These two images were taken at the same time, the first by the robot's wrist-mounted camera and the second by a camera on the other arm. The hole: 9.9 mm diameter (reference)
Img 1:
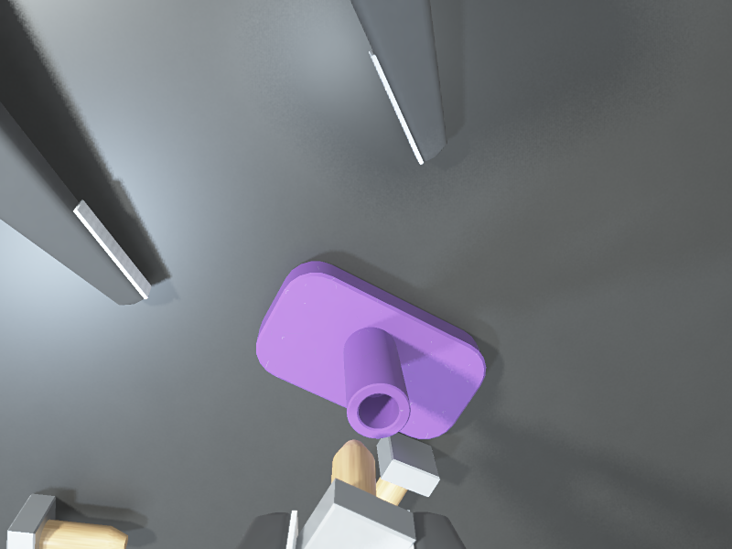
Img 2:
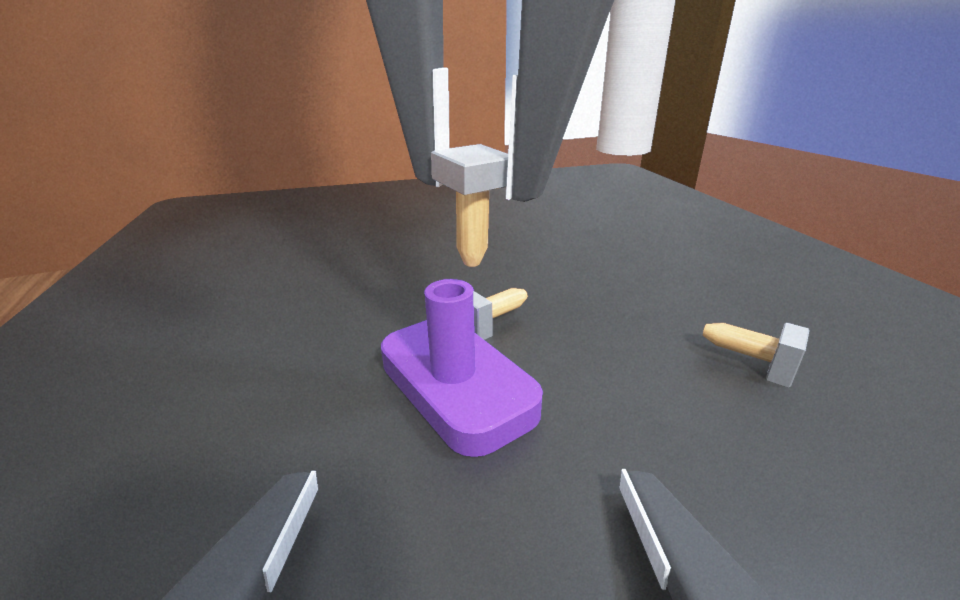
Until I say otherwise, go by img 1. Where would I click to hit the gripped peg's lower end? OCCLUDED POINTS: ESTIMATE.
(354, 448)
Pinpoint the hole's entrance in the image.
(379, 412)
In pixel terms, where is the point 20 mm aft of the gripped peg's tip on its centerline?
(353, 507)
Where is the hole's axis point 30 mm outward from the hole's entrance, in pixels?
(391, 496)
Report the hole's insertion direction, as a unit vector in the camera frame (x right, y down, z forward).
[-0.06, -0.35, 0.94]
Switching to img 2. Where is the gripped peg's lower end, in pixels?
(471, 262)
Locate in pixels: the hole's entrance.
(448, 289)
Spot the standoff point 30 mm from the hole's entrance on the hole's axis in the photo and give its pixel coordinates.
(443, 196)
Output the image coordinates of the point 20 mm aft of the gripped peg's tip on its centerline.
(472, 200)
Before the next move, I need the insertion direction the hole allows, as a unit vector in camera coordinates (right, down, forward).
[0.01, 0.87, 0.49]
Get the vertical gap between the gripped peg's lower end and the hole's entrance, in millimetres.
8.9
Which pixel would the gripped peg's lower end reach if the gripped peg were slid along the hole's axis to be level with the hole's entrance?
(472, 288)
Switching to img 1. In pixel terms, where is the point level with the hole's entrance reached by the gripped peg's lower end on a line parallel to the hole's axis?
(352, 426)
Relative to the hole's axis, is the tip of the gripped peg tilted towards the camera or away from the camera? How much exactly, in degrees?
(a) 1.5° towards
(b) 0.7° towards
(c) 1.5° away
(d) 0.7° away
c
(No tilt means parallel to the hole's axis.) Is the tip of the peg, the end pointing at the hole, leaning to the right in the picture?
Yes
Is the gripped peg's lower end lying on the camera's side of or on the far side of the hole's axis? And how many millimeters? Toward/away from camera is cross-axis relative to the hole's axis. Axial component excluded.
3.2 mm to the far side
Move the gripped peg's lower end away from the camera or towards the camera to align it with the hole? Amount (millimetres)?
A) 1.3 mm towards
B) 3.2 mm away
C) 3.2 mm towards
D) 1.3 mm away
C
